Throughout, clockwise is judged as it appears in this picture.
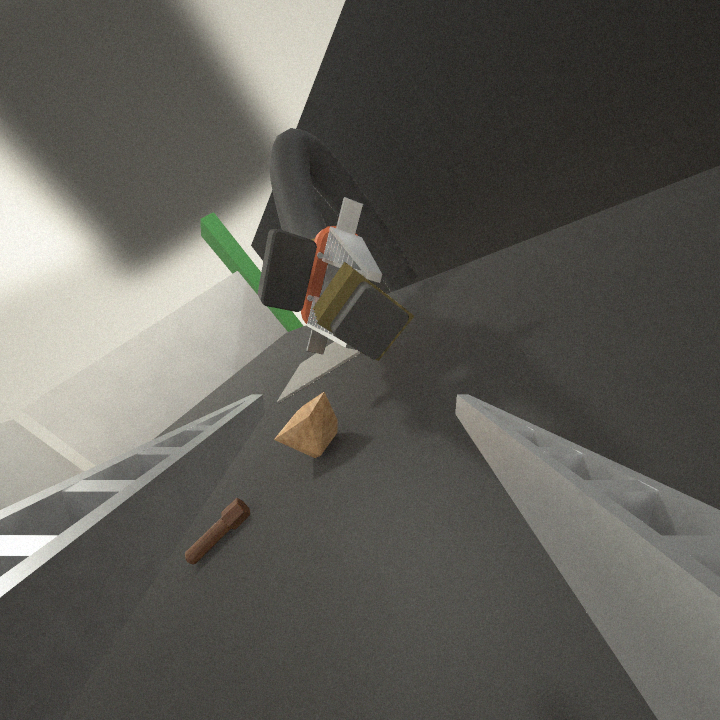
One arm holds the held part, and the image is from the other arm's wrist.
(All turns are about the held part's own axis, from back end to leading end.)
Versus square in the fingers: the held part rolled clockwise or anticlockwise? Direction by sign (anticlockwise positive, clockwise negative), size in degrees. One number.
-19

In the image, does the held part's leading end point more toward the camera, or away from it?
toward
